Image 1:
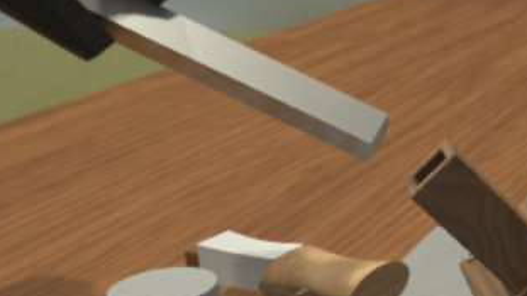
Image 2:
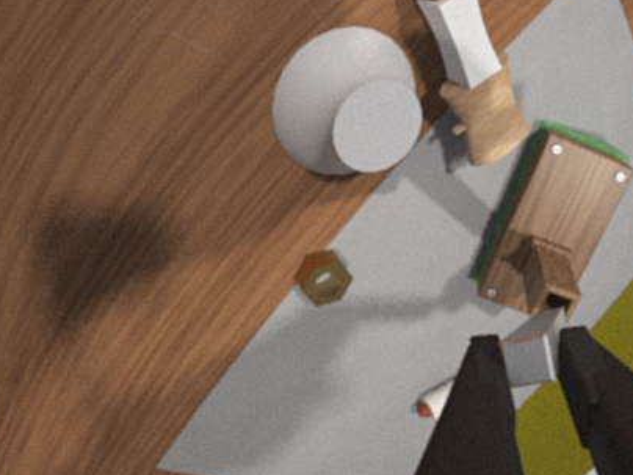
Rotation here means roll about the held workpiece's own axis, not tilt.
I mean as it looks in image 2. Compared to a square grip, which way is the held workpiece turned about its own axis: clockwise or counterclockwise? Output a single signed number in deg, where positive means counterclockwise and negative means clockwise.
7
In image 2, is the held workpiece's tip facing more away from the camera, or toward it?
away
